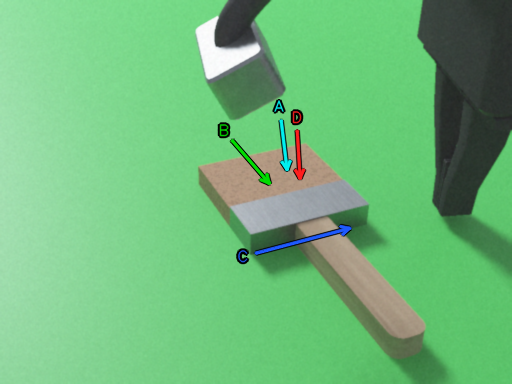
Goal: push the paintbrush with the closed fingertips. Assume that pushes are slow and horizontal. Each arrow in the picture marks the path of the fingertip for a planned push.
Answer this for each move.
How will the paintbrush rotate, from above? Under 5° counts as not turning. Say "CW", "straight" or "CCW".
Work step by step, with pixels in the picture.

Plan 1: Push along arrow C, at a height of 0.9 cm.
Center of mass: (301, 218)
Path: (256, 253) to (349, 228)
Looking along the push, its line passes 2.0 cm right of the center of mass.
Pushing on the right turns it counterclockwise.
Answer: CCW
